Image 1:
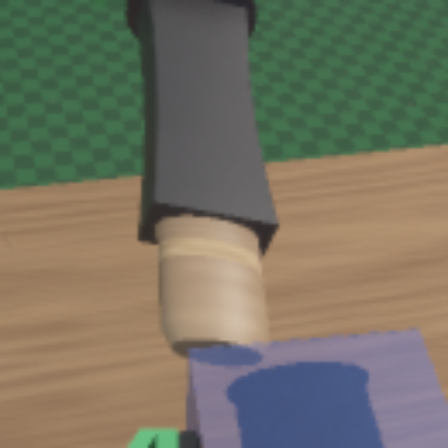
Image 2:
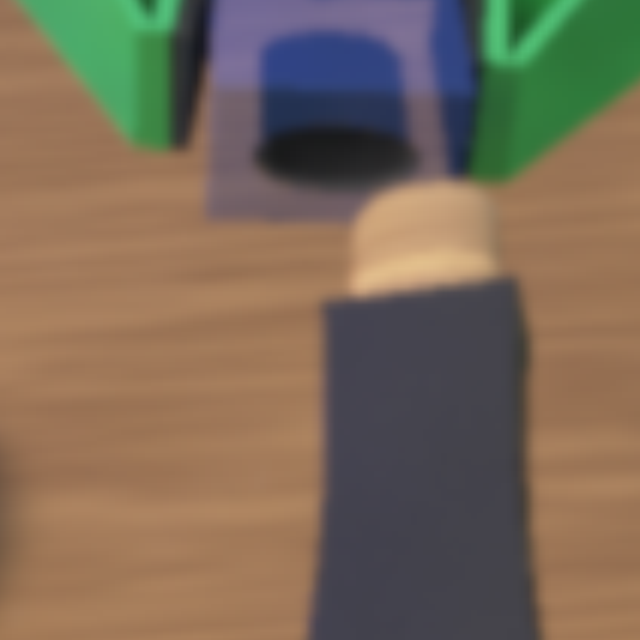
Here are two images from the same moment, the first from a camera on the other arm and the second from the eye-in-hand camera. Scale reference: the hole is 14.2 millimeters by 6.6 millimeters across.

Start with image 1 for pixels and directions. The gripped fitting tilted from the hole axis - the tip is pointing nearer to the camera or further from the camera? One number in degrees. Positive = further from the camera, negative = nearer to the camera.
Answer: 1

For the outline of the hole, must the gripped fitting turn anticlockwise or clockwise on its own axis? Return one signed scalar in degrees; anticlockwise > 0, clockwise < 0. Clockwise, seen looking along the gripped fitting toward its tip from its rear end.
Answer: -16

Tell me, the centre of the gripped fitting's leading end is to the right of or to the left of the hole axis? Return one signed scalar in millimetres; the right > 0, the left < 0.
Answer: -8

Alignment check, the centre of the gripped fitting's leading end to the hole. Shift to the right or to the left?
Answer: right

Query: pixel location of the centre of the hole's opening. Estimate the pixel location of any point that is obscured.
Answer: [298, 386]

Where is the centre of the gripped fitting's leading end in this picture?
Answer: [217, 352]

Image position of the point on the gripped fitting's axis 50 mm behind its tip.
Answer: [194, 58]

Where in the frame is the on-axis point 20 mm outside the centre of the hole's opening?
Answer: [263, 242]

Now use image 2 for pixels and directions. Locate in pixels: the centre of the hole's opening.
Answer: [336, 158]

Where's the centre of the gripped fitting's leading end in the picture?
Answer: [425, 203]

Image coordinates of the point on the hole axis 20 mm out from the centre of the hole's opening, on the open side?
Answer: [345, 302]

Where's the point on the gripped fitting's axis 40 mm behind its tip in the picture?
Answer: [426, 529]

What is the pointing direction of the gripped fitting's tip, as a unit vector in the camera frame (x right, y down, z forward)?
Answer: [0.12, -0.53, 0.84]

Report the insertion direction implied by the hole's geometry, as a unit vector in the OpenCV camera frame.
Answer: [0.04, -0.56, 0.83]

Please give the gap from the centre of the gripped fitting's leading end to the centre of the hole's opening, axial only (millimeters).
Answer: 5 mm

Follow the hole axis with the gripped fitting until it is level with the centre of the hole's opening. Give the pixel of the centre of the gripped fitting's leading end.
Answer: [420, 167]

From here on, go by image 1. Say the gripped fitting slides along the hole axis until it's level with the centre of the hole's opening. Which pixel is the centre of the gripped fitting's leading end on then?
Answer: [224, 396]

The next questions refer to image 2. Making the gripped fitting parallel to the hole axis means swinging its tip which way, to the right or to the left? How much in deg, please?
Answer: left, 4 degrees

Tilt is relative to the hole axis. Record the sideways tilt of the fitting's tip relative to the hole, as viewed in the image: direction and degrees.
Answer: Right, 4°
